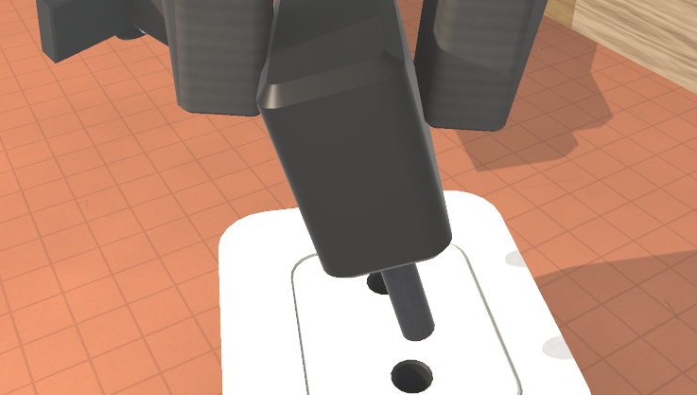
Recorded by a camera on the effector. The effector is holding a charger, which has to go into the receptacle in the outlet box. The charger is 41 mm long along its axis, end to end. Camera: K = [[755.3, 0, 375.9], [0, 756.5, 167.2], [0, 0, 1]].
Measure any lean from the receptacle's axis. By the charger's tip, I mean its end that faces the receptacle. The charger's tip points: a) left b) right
b
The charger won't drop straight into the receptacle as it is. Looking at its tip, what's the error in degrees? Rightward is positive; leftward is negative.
+15.2°
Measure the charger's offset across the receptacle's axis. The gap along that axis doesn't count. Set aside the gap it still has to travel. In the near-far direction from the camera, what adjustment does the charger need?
Move it farther from the camera.
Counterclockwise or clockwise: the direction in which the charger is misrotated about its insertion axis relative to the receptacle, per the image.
clockwise
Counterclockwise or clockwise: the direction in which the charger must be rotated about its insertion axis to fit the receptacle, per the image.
counterclockwise
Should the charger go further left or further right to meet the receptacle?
left
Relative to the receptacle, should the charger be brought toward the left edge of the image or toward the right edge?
It should be brought toward the left edge.
